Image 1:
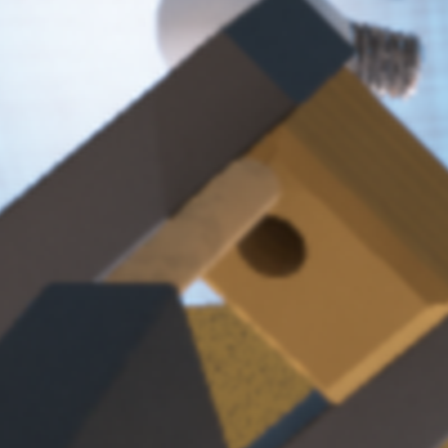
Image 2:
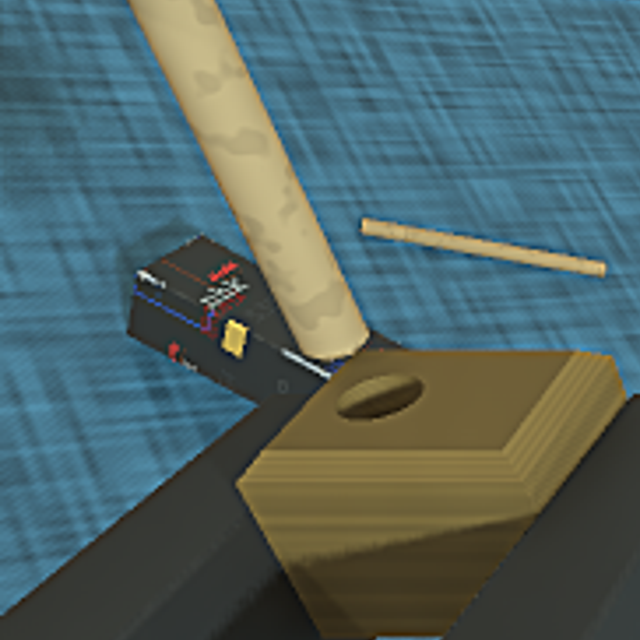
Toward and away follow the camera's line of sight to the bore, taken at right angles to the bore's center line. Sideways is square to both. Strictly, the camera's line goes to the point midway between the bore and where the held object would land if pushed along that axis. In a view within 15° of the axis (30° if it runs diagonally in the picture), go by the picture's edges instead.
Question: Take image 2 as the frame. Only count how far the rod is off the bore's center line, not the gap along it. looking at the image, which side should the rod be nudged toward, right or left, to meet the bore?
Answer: right

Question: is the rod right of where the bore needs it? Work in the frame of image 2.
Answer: no

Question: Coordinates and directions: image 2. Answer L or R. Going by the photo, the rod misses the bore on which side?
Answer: L

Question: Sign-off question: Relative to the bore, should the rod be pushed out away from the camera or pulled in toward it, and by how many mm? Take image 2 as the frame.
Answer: In toward the camera, 6.5 mm

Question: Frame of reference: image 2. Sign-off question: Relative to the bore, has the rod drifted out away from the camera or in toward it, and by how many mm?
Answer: Out away from the camera, 6.5 mm

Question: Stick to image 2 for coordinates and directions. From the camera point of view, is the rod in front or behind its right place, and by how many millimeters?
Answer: Behind, 6.5 mm
